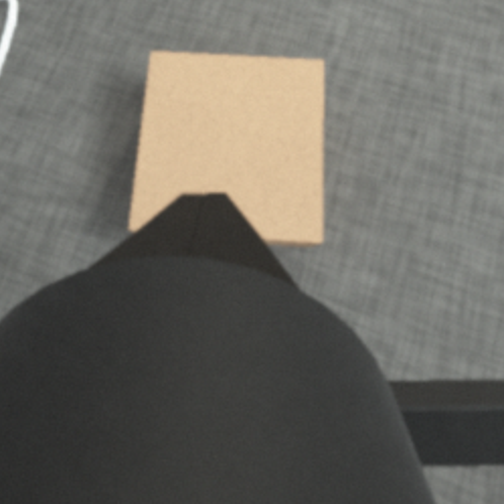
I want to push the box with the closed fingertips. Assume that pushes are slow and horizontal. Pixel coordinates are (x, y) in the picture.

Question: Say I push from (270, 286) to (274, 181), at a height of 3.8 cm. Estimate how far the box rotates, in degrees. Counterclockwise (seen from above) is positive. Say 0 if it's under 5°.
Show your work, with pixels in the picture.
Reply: In the picture, it goes mostly up.
The center of mass is at (231, 150). Projected to the push's height, it's at (231, 143).
The push's line passes right of the center of mass.
Pushing up, right of the center of mass, turns it counterclockwise.
Answer: 15
